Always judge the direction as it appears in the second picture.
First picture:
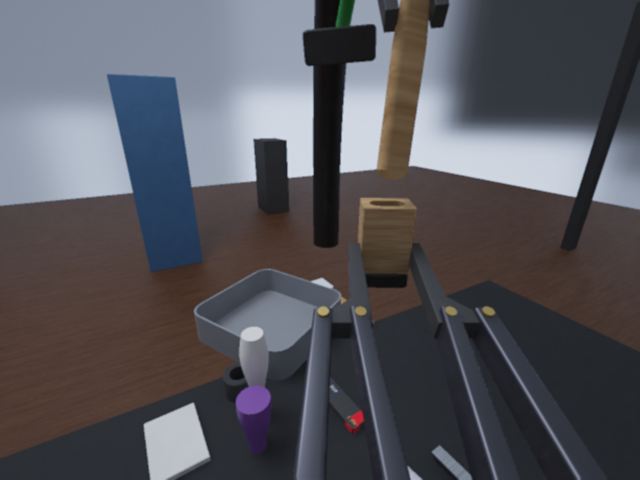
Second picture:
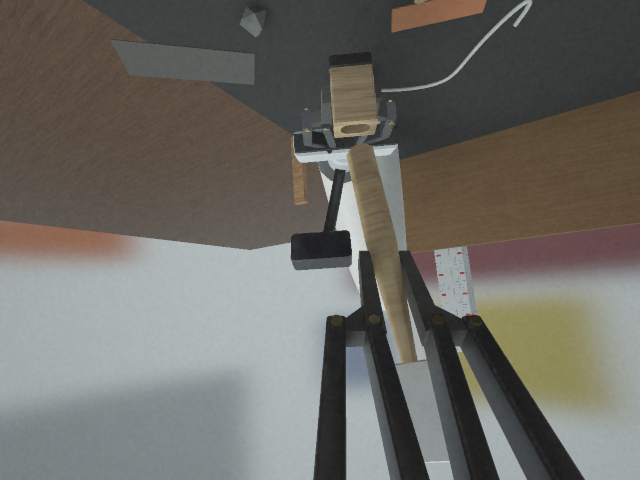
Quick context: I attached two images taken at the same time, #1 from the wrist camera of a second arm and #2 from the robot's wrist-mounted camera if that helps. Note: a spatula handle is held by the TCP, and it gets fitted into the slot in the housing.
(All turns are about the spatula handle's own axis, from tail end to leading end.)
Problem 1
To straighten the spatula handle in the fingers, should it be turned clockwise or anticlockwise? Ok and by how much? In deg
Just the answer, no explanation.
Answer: Clockwise, 24°
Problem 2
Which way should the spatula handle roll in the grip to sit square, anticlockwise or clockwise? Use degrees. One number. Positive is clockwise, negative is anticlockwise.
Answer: +24
